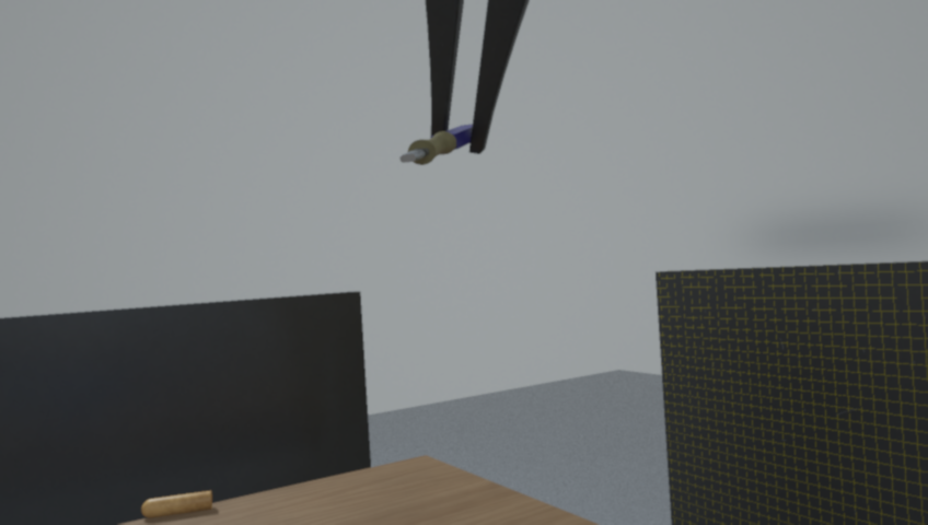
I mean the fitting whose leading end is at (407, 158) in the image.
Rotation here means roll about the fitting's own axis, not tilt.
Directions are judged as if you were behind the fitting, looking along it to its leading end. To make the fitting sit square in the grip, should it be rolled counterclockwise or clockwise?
counterclockwise

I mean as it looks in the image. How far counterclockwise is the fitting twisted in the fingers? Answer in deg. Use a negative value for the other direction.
+15
